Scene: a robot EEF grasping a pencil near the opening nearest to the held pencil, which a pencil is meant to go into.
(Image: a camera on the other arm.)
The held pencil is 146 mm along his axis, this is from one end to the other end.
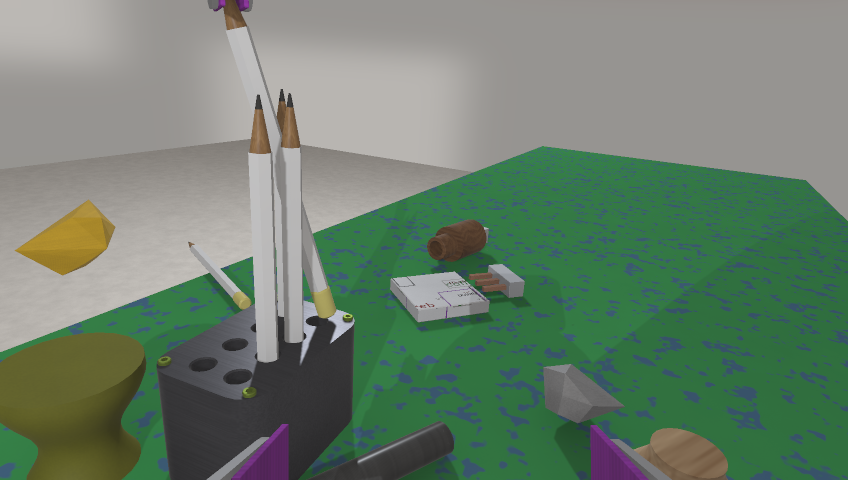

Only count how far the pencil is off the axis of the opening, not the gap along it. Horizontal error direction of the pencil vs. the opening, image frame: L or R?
R
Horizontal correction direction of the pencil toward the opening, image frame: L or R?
L
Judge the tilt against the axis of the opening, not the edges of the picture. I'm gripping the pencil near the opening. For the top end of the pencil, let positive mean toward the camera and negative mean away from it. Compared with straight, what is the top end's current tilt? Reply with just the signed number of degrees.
3
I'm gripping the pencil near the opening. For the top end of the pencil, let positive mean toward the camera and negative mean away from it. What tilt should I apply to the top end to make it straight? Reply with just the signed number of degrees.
-3
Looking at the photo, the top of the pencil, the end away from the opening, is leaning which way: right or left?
left
